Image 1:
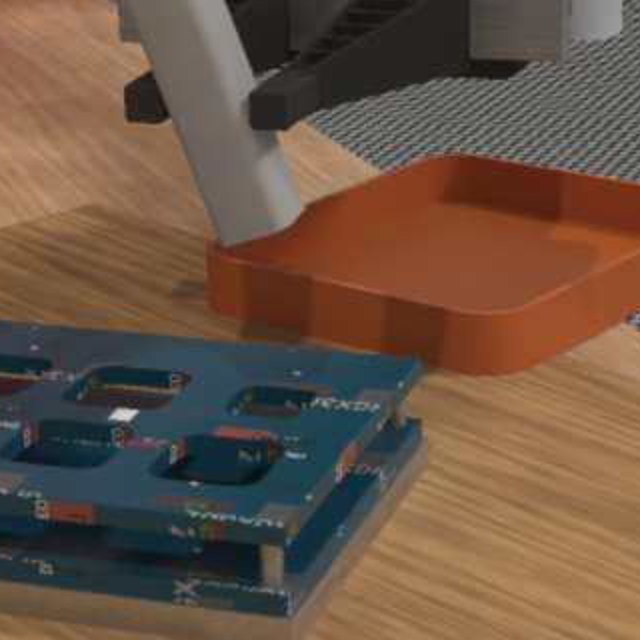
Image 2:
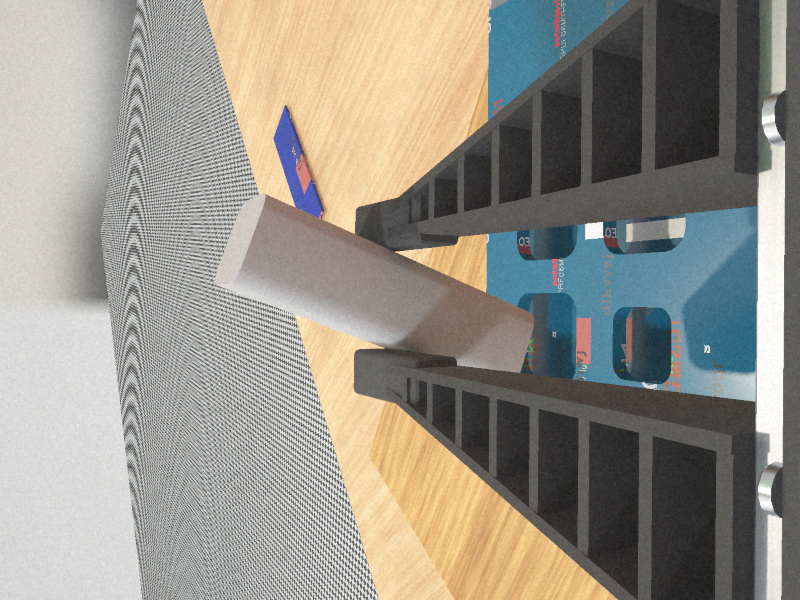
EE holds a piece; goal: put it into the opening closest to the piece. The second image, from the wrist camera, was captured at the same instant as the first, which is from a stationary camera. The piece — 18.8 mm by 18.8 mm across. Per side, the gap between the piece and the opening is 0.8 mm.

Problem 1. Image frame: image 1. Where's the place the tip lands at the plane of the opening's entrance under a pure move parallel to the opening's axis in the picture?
(269, 403)
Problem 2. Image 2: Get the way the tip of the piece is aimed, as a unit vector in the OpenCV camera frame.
[0.83, 0.34, 0.44]
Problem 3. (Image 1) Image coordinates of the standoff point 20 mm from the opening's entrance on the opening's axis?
(268, 326)
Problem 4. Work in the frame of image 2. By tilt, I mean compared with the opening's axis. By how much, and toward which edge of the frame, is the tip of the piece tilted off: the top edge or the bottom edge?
20° toward the bottom edge
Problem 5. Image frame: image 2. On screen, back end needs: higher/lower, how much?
Lower, 20°
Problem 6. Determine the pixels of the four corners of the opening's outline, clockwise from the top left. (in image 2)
(612, 306), (671, 307), (671, 386), (612, 378)
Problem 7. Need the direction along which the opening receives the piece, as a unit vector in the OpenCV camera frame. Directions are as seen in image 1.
[0.04, 0.95, 0.30]
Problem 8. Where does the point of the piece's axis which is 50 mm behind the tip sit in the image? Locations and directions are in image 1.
(189, 38)
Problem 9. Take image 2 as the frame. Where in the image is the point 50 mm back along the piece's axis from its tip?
(319, 273)
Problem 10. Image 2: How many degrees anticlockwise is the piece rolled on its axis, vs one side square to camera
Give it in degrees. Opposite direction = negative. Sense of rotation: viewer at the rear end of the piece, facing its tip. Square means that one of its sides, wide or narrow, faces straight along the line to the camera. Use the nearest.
10
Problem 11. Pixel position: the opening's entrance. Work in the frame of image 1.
(270, 401)
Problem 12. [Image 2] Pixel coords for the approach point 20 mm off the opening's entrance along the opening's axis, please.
(585, 346)
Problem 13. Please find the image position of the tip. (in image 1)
(263, 227)
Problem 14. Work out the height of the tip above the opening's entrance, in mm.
46.2 mm
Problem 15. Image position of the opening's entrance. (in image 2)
(640, 344)
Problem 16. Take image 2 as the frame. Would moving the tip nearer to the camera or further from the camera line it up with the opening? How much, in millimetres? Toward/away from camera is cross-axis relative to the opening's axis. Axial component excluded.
Nearer, 0.9 mm
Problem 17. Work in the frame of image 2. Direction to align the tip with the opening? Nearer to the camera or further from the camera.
Nearer
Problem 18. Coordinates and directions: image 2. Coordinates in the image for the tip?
(502, 348)
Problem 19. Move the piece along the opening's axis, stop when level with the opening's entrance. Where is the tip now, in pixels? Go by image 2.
(638, 344)
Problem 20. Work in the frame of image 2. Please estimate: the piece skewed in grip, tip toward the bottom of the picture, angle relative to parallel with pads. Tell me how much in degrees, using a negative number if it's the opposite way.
20
